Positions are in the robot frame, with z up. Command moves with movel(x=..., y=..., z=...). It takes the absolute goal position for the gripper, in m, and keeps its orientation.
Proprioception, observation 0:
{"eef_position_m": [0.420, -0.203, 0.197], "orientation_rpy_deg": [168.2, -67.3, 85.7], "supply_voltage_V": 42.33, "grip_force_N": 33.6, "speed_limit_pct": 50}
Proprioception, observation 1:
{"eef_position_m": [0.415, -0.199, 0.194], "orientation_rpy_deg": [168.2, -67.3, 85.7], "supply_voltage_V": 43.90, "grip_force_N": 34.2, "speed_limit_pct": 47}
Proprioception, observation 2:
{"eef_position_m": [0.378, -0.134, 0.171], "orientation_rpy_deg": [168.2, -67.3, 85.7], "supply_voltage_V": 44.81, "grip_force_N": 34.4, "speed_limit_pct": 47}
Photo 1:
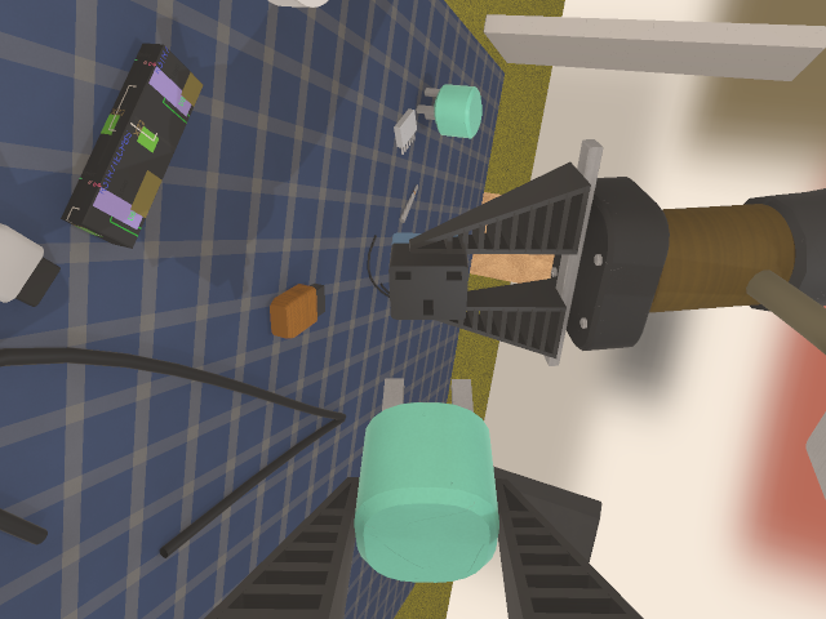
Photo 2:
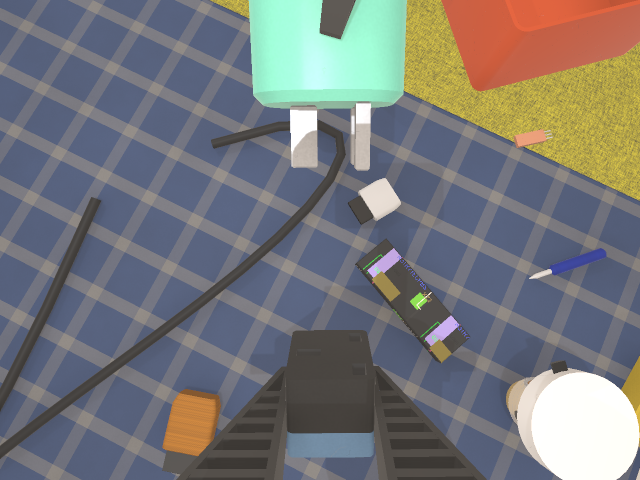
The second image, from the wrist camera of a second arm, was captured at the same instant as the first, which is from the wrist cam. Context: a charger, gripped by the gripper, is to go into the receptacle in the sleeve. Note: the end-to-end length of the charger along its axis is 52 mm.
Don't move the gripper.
movel(x=0.378, y=-0.134, z=0.171)
